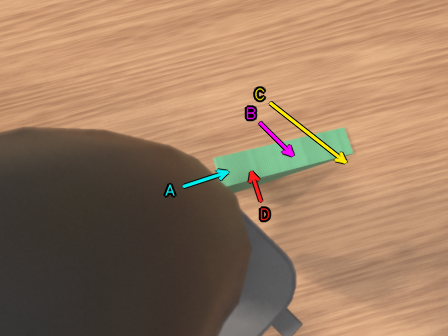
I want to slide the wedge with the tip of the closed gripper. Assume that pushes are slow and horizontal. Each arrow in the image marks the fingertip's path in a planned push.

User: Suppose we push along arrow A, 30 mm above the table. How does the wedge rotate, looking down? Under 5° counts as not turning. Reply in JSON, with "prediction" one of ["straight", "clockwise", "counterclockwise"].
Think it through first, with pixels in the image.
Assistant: The push goes from [184, 186] to [226, 172].
In the image, it goes mostly right.
The center of mass is at [268, 163]. Projected to the push's height, it's at [267, 159].
The push's line passes through the center of mass.
Pushing right, through the center of mass, slides it with almost no turn.
Answer: {"prediction": "straight"}
